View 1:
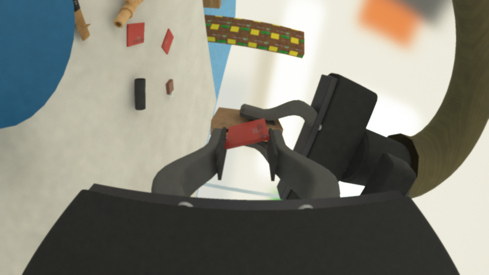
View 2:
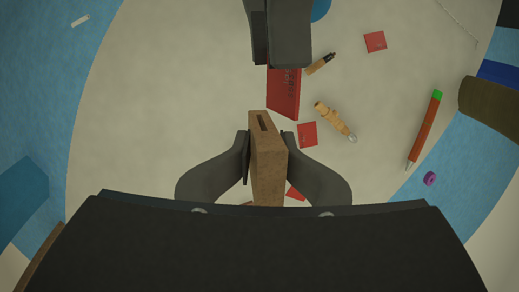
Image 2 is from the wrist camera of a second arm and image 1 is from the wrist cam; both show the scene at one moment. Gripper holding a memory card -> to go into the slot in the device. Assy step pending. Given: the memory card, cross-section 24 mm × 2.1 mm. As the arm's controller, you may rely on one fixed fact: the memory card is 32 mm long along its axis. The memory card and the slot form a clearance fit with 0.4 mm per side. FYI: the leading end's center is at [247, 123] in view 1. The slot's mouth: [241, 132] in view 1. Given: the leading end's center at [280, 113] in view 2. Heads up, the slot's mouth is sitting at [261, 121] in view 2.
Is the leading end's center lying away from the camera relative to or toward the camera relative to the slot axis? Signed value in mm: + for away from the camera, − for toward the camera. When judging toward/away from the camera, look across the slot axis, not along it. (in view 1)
-8.5
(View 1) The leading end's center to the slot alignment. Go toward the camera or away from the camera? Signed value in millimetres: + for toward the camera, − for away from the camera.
-8.5
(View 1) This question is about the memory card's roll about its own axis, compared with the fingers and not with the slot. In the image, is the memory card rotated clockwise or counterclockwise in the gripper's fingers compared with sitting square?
counterclockwise
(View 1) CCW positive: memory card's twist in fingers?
+15°
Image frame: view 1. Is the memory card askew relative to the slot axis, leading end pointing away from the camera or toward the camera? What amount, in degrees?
0°
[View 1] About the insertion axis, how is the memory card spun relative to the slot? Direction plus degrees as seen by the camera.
CCW 22°
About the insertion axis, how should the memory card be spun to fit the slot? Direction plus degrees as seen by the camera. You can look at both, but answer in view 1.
CW 22°
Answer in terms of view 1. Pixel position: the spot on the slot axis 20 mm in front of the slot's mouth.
[239, 144]
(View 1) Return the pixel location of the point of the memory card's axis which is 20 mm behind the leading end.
[247, 134]
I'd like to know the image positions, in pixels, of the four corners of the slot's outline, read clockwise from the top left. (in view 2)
[255, 114], [261, 114], [268, 130], [261, 131]
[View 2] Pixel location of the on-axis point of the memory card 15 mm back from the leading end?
[281, 82]
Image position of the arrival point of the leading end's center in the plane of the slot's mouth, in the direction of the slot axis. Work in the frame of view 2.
[280, 123]
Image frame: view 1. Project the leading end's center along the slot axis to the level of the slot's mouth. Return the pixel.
[247, 121]
